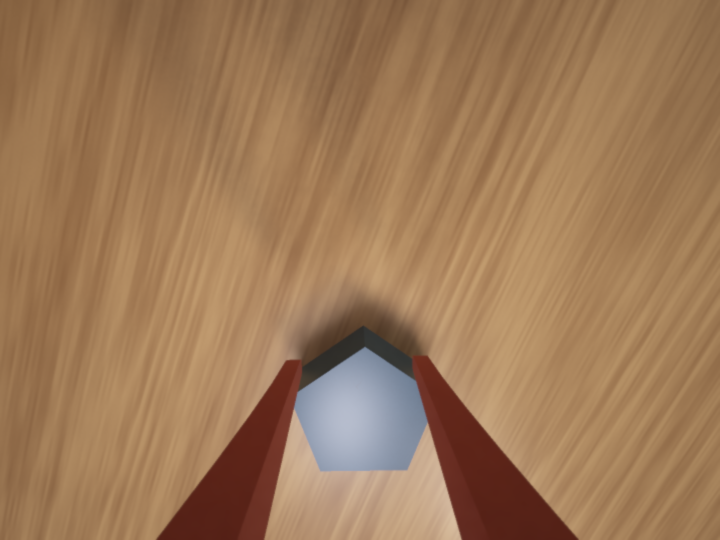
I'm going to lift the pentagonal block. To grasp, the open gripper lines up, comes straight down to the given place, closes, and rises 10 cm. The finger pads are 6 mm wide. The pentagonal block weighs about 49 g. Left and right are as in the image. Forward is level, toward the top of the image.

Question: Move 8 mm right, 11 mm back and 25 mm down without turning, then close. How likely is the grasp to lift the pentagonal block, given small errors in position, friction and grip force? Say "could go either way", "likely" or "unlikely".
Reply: unlikely

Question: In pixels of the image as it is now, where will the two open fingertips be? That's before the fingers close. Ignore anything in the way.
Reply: (328, 359) and (419, 356)

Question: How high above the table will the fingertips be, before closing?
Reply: 10 mm

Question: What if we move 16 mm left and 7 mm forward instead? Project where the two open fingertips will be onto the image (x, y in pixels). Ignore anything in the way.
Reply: (256, 346) and (369, 343)

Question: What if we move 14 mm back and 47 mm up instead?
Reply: (277, 512) and (442, 506)
